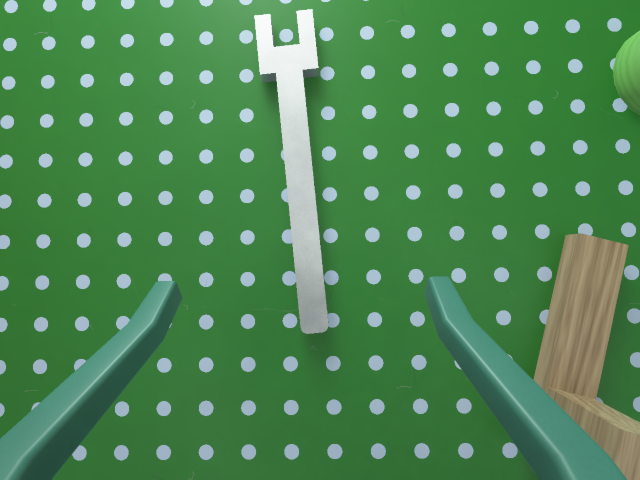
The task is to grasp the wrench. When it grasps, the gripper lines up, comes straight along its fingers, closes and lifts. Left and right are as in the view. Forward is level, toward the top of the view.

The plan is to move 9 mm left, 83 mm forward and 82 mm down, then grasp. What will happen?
It's held firmly, and lifts cleanly.

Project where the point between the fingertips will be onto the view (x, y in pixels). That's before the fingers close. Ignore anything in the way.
(297, 145)

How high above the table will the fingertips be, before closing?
10 mm

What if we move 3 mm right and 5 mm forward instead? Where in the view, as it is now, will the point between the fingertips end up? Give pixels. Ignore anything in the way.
(311, 276)

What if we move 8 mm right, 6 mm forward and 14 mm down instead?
(322, 272)
